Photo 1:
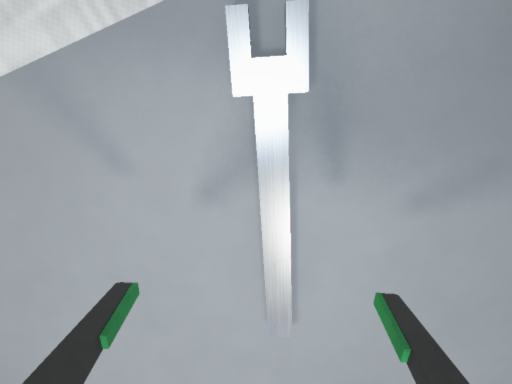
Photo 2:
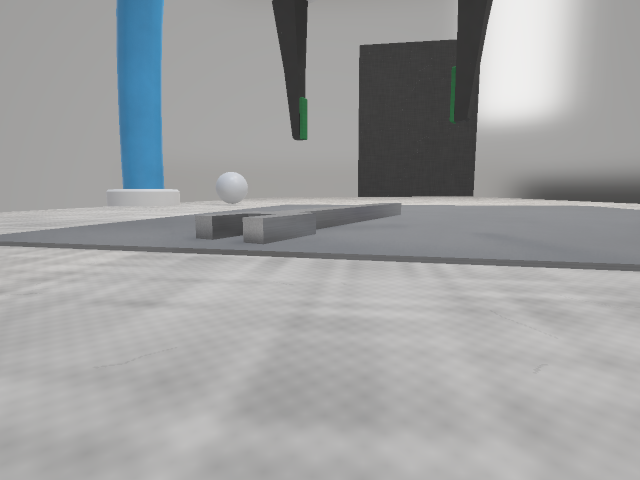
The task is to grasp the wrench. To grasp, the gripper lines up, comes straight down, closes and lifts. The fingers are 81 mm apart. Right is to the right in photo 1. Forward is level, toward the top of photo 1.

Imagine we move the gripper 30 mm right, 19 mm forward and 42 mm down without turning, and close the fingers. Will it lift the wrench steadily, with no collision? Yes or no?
Yes

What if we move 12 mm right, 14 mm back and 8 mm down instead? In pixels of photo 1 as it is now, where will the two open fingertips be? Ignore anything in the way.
[182, 303] and [391, 312]

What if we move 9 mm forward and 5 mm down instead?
[141, 256] and [372, 265]

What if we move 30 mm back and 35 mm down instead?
[176, 287] and [340, 294]
